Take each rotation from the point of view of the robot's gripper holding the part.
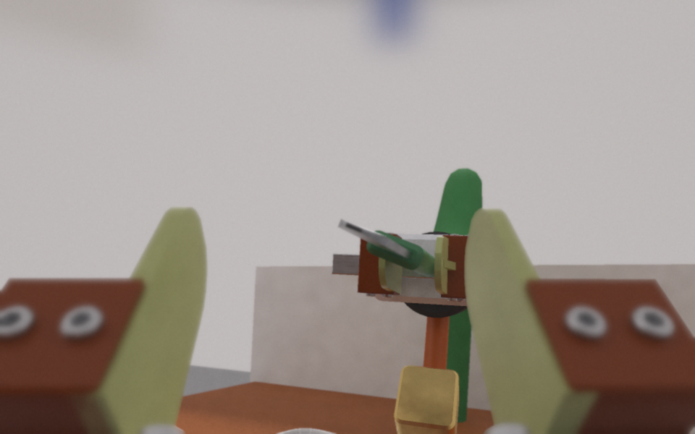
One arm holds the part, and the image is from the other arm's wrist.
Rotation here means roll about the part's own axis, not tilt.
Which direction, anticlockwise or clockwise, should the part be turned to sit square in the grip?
Clockwise
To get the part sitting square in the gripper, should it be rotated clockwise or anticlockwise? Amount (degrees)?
Clockwise, 19.9 degrees
